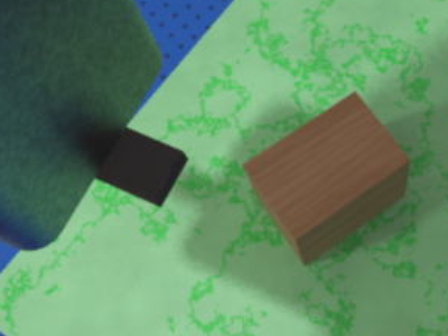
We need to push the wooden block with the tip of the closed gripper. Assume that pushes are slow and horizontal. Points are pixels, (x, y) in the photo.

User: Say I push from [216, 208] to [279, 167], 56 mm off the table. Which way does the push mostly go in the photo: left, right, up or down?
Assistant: right

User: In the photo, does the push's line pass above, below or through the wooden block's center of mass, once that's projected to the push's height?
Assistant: Above it

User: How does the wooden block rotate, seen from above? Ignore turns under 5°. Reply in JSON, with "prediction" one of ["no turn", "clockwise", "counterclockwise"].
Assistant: {"prediction": "clockwise"}
